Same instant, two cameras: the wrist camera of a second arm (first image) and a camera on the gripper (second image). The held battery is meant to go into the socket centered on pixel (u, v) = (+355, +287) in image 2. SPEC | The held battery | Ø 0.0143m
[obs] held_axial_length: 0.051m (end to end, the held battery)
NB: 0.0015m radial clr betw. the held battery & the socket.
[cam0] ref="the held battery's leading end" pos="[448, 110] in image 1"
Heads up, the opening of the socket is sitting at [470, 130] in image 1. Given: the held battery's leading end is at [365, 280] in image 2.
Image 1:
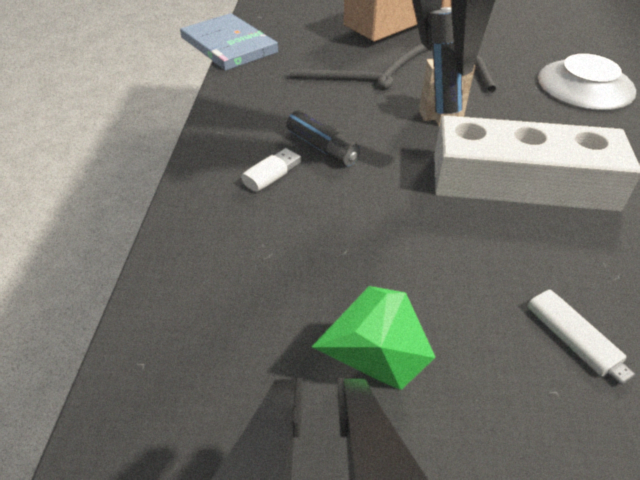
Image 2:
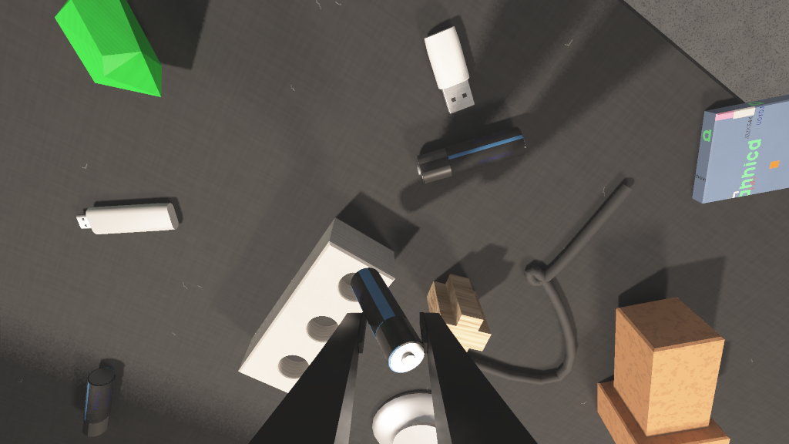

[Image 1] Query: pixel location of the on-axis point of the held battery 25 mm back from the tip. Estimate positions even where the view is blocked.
[447, 62]
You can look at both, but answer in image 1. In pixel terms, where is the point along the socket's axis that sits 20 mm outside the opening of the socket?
[477, 98]
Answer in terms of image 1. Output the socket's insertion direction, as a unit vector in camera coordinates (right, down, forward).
[-0.01, 0.71, 0.71]
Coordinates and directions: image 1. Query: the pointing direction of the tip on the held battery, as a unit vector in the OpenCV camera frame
[0.14, 0.88, 0.46]
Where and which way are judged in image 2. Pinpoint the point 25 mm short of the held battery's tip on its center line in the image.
[383, 314]
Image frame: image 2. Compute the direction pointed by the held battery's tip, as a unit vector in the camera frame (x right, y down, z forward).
[-0.36, -0.40, 0.84]
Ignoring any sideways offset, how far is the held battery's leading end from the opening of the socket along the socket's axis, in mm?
13 mm
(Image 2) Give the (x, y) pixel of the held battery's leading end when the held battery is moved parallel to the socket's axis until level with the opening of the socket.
[366, 265]
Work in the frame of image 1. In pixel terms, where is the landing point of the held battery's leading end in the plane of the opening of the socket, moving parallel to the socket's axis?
[444, 131]
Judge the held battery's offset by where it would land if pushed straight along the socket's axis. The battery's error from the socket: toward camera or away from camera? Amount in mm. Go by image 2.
Toward camera, 13 mm.
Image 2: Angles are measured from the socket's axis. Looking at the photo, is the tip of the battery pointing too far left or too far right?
It's pointing too far left.
